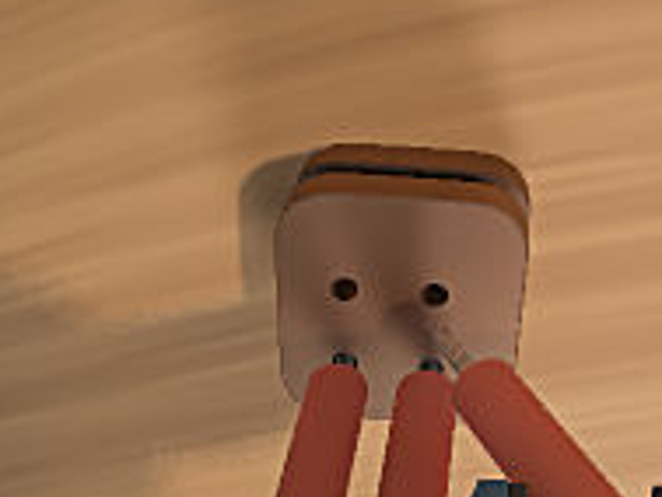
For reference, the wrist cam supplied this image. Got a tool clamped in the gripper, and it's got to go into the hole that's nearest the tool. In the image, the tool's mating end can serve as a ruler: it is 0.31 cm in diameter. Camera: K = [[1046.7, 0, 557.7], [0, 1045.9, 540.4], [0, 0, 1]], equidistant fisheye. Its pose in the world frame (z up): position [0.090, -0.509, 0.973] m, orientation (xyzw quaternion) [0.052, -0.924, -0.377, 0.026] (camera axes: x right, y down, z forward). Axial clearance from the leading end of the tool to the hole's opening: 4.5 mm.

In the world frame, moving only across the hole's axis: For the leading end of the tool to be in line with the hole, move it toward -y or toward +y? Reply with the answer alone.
-y
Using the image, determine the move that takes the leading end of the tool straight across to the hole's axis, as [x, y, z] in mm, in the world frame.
[-0.2, -2.3, 0.0]
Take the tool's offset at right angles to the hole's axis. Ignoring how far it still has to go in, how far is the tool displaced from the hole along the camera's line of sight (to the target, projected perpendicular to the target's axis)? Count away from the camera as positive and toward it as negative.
+2.3 mm
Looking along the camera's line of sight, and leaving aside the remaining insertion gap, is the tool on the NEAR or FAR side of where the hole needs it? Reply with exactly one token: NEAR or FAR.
FAR
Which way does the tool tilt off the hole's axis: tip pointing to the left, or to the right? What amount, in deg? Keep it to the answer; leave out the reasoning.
Left, 27 degrees
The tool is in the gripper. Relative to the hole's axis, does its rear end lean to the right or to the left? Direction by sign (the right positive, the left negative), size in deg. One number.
27
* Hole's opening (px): [434, 295]
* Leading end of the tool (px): [430, 322]
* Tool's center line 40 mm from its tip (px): [551, 473]
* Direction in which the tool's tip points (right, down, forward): [-0.47, -0.63, 0.62]
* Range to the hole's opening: 16.5 cm
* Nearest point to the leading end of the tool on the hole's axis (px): [432, 310]
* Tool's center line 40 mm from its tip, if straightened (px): [402, 495]
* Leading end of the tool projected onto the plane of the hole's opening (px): [432, 307]
